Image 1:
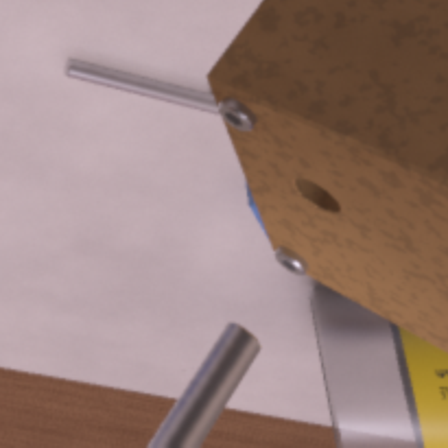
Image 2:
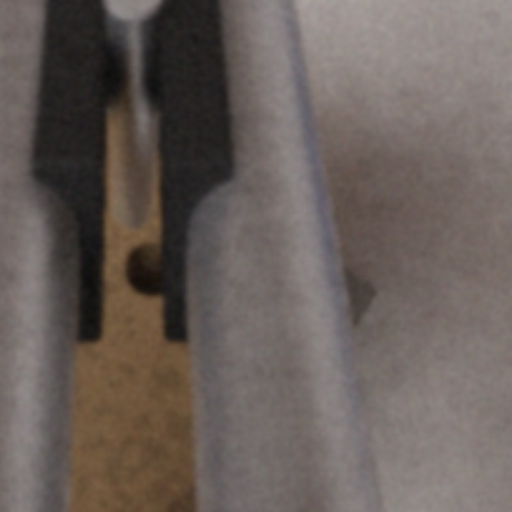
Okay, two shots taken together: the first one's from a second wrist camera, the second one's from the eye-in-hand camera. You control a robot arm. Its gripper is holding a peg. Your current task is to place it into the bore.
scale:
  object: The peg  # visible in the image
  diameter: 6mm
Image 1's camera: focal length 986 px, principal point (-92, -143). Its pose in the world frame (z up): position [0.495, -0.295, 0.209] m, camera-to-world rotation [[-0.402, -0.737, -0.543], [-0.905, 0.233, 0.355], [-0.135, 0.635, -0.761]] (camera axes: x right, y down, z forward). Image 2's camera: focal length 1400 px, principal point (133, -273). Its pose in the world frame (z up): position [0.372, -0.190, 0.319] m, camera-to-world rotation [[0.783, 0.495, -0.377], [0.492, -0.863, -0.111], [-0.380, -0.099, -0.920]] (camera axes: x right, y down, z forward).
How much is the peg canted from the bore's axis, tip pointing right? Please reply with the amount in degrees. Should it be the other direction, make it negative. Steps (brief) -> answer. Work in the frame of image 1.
Tip at (245, 333)
10 mm back along its center line: (211, 386)
If it were straight, that would be at (211, 386)
The difference has a component of 0.0 px right
At about 7.33 px/mm, that's 0.0 / 7.33 = 0.0 mm
Its back end leans asin(0.0 / 10) = 0° that way
=> 0
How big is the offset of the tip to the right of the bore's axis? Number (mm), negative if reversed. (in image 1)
2.1
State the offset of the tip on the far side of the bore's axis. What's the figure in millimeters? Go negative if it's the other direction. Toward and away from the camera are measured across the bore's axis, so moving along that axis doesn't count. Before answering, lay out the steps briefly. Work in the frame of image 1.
Image 1: tip at (245, 333), bore at (316, 195)
Image 2: tip at (133, 208), bore at (150, 269)
Let g be the gap along the axis, d the offset away from image 1's camera, and s the offset to the right in image 1
s ≈ 2.1 mm
In image 1 it looks 24.7 mm out along the axis: 0.92 g + 0.39 d = 24.7
In image 2 it looks 7.8 mm out along the axis: 0.28 g + 0.82 d - 0.5 s = 7.8
Solving: g = 26.0 mm, d = 1.9 mm
=> 1.9
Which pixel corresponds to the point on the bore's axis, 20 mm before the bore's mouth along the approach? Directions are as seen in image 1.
(254, 291)
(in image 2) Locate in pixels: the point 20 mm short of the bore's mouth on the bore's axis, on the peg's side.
(152, 227)
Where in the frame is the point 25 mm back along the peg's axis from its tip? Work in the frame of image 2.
(133, 143)
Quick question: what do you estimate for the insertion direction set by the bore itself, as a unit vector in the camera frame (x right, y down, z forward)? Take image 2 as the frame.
[0.00, 0.61, 0.80]
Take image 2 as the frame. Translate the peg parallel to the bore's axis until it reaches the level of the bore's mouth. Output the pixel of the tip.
(133, 264)
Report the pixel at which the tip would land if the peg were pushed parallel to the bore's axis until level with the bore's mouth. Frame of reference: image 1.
(325, 207)
